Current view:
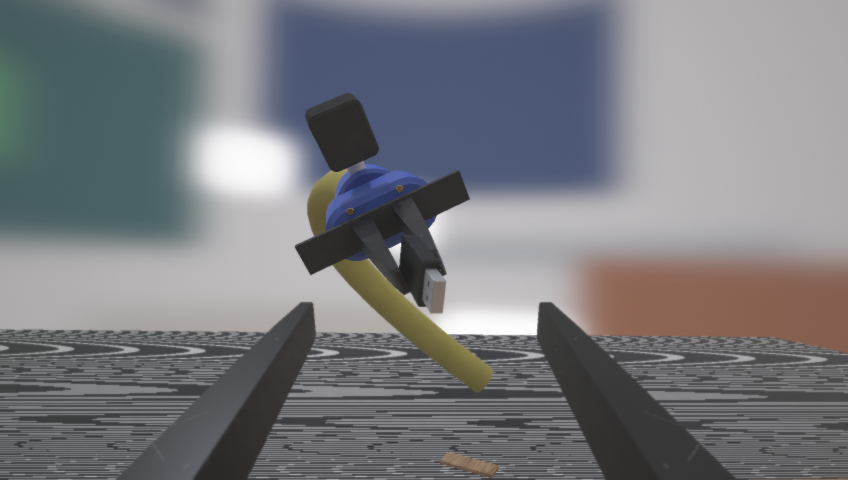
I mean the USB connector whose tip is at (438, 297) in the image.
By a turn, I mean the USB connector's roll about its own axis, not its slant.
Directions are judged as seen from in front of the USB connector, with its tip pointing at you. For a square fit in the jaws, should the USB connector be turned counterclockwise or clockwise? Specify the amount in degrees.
counterclockwise, 28.5 deg

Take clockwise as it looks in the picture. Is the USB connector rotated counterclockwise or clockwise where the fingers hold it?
clockwise
